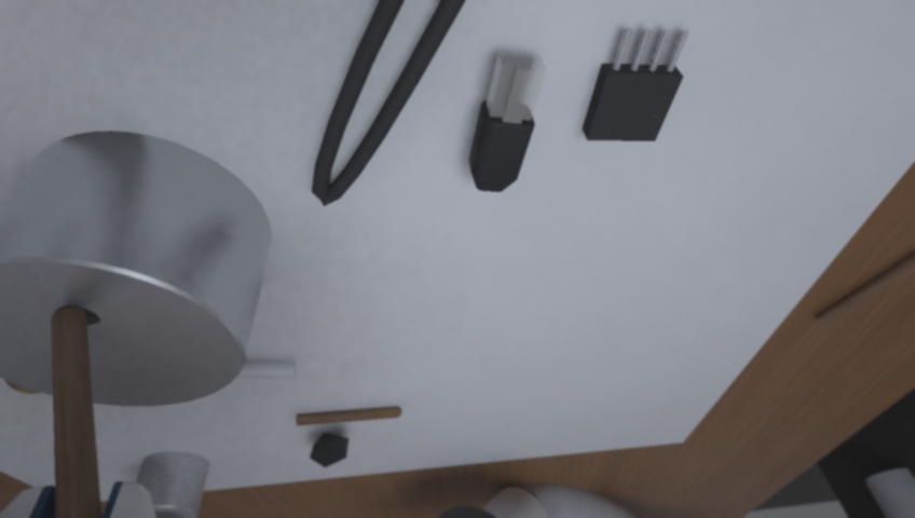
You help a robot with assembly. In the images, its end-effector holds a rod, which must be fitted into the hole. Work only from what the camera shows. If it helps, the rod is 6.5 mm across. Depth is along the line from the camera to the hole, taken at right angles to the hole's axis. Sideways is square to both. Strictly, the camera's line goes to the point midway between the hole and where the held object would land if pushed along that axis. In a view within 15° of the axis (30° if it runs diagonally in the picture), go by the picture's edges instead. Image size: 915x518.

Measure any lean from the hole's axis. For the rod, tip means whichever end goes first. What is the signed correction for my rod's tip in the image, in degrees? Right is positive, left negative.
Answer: 19°

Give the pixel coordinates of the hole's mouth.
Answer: (80, 317)

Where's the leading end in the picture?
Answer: (68, 308)

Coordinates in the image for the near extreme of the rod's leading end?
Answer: (70, 304)

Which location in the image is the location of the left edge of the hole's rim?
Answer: (61, 312)

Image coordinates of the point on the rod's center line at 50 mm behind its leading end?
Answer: (79, 514)

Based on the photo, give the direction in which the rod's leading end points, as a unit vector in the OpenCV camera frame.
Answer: [-0.47, -0.69, 0.55]

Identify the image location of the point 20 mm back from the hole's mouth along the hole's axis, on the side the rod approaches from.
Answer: (41, 393)

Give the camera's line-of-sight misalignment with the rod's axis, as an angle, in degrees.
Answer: 48 degrees

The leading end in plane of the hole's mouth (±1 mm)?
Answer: yes

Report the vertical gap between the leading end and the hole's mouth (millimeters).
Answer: 0 mm

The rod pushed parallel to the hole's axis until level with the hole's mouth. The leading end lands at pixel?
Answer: (69, 307)

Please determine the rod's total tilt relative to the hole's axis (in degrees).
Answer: 23 degrees
